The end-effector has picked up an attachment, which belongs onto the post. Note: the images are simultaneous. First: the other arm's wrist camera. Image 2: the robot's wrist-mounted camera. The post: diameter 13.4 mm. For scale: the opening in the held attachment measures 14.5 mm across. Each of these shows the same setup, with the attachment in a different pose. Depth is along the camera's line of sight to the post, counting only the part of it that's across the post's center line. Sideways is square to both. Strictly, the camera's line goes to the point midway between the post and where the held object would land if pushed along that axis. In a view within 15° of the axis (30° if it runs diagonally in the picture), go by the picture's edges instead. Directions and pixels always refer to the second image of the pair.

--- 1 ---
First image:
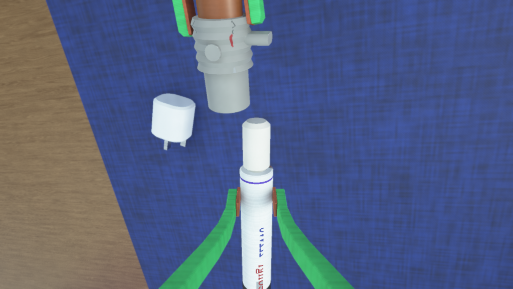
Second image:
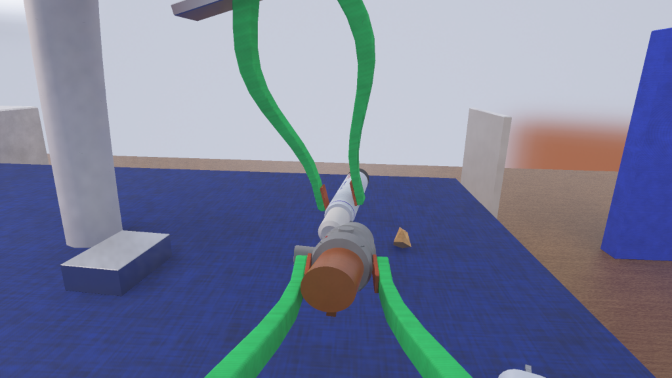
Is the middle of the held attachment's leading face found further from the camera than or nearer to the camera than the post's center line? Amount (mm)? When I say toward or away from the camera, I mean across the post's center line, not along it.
Nearer, 4.8 mm
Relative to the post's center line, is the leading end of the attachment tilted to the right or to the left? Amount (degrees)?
Right, 3 degrees
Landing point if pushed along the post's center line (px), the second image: x=355, y=236

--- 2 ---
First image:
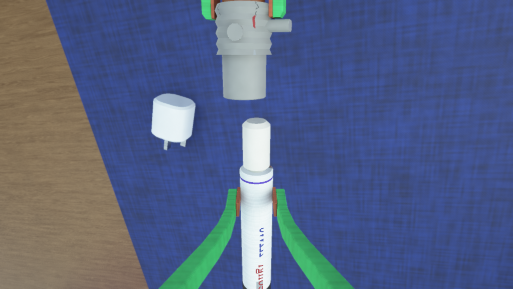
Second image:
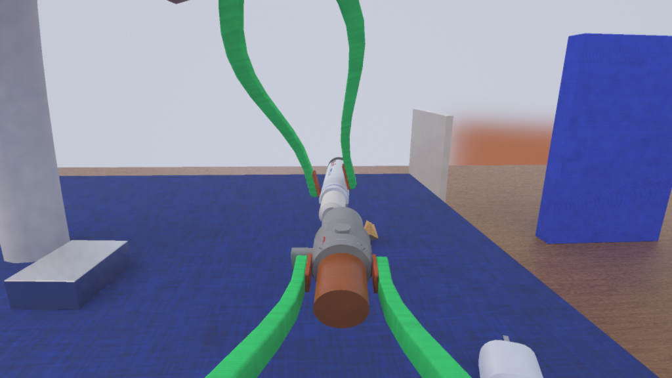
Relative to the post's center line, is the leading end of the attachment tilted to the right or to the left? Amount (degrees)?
Left, 2 degrees
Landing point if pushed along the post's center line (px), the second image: x=342, y=217

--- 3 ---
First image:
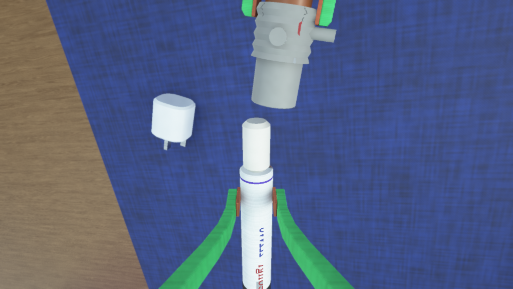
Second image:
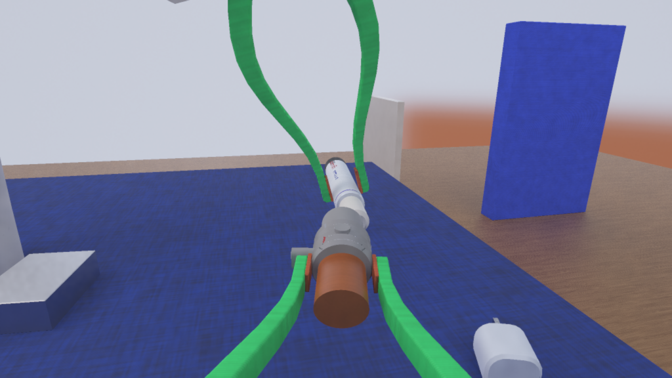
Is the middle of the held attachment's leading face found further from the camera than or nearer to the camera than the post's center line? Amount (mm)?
Nearer, 6.2 mm
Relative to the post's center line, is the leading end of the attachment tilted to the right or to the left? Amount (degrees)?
Right, 7 degrees
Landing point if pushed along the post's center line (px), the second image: x=340, y=217

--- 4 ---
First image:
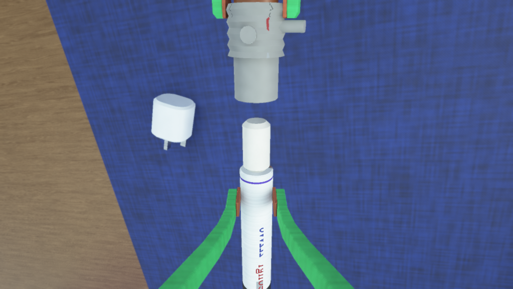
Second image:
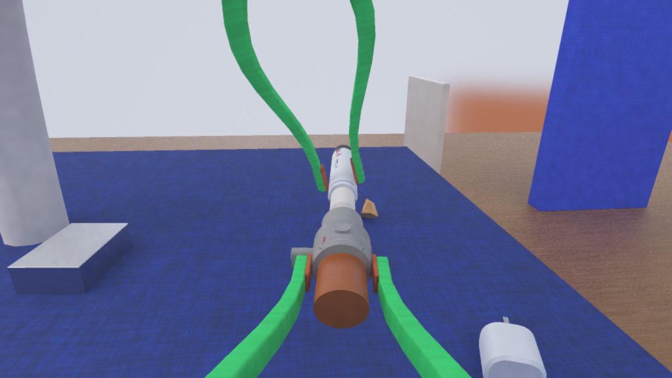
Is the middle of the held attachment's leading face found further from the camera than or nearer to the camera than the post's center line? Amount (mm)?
0.0 mm
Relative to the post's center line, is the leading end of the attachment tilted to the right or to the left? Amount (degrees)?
0 degrees
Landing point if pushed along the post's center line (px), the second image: x=342, y=215

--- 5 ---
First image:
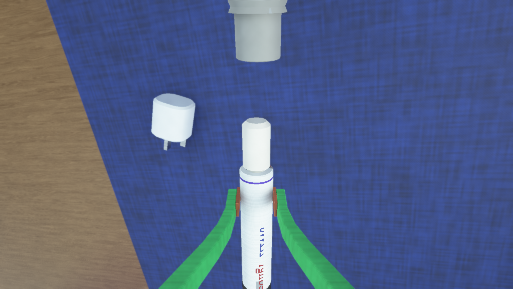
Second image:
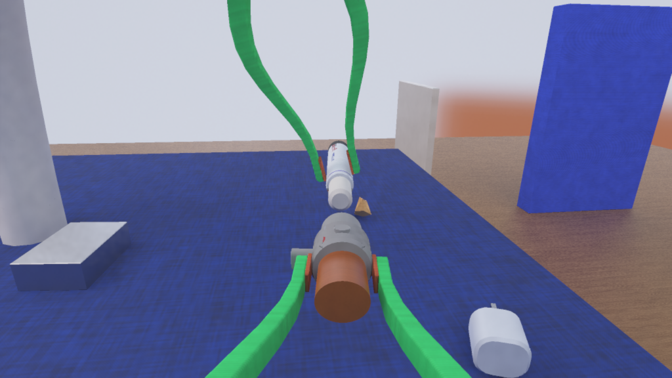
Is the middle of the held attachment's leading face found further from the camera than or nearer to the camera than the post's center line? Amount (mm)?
Further, 4.4 mm
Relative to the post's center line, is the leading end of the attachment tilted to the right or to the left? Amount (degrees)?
0 degrees
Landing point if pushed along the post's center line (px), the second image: x=340, y=208

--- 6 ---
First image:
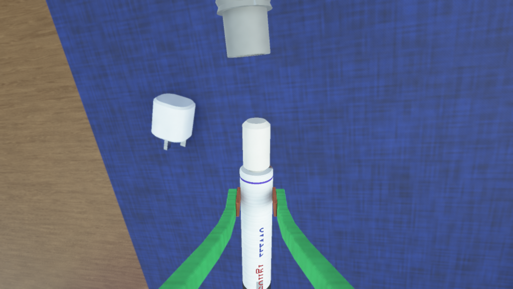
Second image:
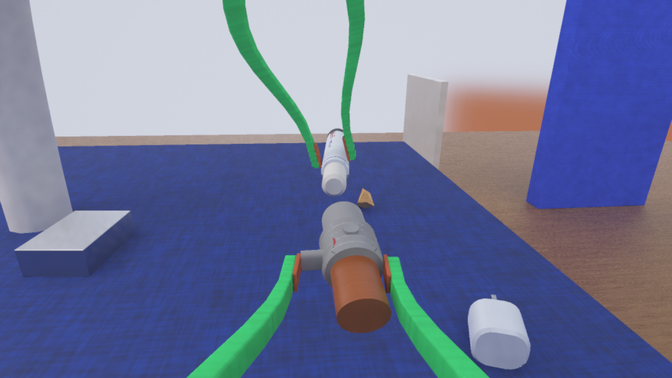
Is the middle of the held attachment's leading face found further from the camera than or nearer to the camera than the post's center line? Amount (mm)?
Further, 5.5 mm
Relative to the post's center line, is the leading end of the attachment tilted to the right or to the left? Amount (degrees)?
Left, 7 degrees
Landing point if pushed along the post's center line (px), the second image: x=342, y=196
